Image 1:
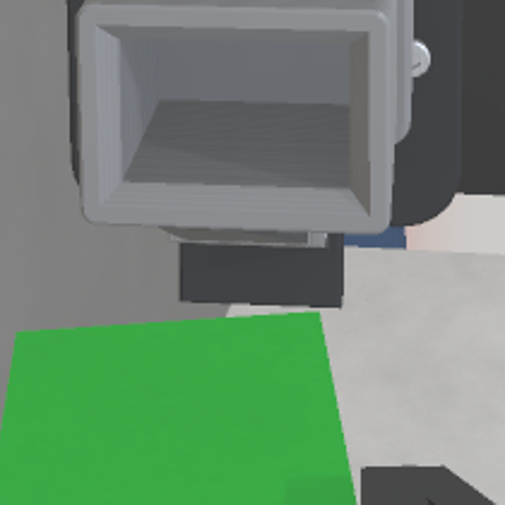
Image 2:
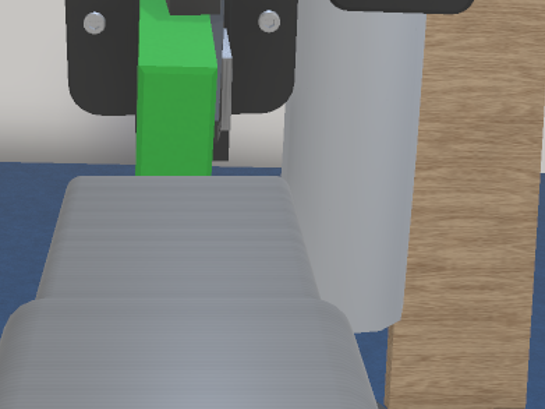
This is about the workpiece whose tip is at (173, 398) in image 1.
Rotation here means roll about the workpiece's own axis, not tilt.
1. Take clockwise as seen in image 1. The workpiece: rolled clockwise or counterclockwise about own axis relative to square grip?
Counterclockwise
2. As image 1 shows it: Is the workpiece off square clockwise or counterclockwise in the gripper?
Counterclockwise
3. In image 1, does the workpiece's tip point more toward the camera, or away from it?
Away
